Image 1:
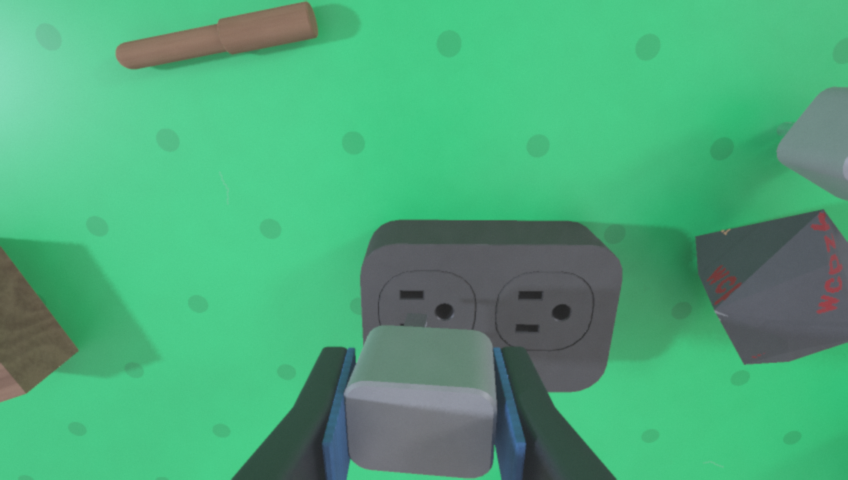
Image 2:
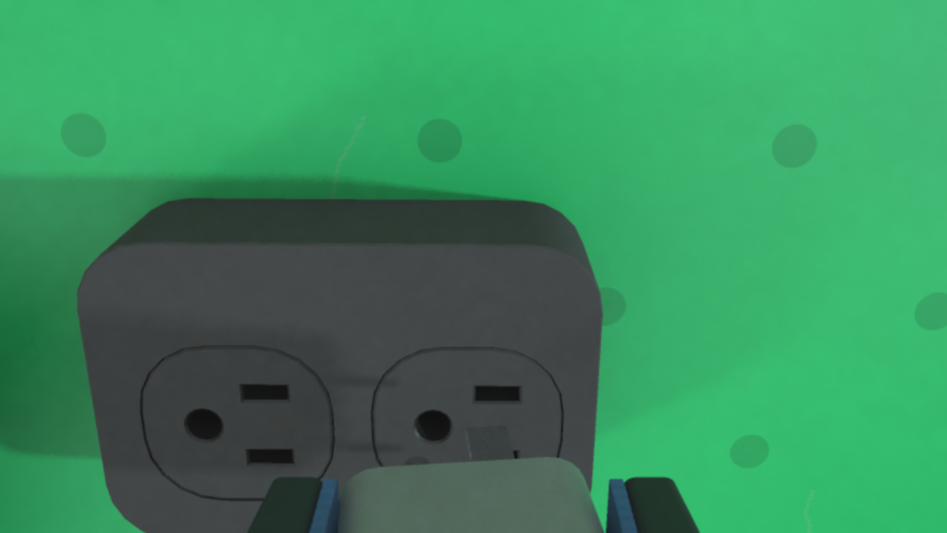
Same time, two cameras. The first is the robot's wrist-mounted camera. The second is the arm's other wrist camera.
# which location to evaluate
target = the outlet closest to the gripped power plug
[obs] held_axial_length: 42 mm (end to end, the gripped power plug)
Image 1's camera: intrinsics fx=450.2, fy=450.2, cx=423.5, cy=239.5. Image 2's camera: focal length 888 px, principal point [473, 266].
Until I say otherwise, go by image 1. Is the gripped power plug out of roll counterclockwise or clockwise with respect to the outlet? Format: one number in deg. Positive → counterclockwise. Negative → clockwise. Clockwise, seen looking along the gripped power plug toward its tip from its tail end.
0
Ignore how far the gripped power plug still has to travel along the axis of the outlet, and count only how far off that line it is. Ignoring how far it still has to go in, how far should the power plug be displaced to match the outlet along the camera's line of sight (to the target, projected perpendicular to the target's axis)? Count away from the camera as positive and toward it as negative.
-1 mm
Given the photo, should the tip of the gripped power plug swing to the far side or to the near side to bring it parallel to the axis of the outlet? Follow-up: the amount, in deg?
1° to the near side
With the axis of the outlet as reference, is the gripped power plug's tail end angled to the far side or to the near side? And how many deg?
1° to the near side
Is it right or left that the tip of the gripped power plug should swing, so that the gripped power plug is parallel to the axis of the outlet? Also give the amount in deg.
6° left
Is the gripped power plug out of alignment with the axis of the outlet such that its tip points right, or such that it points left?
right
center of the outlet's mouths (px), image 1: [427, 312]
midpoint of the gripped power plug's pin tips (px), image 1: [434, 333]
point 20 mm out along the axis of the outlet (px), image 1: [427, 346]
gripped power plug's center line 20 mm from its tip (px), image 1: [427, 373]
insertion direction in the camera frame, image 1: [0.00, -0.36, 0.93]
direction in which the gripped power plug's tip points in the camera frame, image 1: [0.10, -0.33, 0.94]
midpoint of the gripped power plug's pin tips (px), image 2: [453, 465]
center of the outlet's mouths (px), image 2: [467, 427]
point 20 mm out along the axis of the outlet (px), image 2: [466, 496]
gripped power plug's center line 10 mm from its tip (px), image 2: [459, 504]
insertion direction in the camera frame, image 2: [0.00, -0.36, 0.93]
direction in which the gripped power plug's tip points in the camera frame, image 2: [-0.10, -0.37, 0.92]
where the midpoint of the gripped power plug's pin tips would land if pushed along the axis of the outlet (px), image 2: [455, 424]
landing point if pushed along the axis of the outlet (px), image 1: [433, 313]
